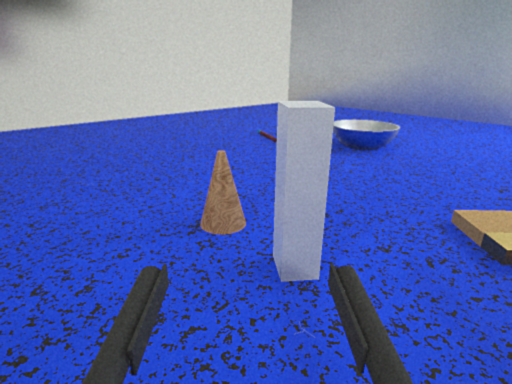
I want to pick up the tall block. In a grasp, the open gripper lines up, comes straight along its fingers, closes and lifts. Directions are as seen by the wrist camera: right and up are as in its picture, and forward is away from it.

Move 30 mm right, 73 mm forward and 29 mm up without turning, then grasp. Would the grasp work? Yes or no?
Yes

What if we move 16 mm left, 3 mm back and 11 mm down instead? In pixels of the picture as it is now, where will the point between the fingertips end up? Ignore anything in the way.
(207, 304)

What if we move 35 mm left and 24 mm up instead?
(162, 213)

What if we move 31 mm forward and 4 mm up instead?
(250, 250)

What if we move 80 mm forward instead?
(251, 243)

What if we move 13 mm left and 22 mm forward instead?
(221, 263)

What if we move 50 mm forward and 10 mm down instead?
(250, 269)

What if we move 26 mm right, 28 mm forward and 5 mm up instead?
(303, 248)

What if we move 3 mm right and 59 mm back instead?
(258, 340)
